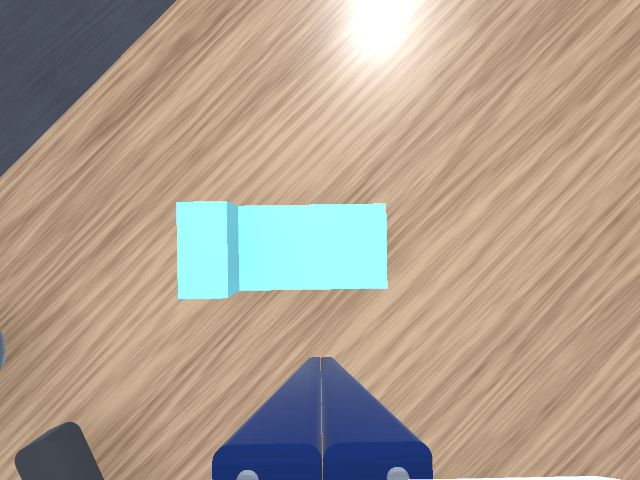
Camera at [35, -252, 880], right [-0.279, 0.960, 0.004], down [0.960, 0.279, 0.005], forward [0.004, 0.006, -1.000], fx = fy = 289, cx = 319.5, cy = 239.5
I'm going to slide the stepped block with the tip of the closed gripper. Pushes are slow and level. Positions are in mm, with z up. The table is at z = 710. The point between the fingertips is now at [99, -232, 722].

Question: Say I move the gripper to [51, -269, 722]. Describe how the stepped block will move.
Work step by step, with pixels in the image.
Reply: The push goes from [320, 361] to [280, 258].
In the image, it goes mostly up.
The center of mass is at [276, 247].
The push's line passes through the center of mass.
Pushing up, through the center of mass, slides it with almost no turn.
Answer: It slides along with almost no turn.
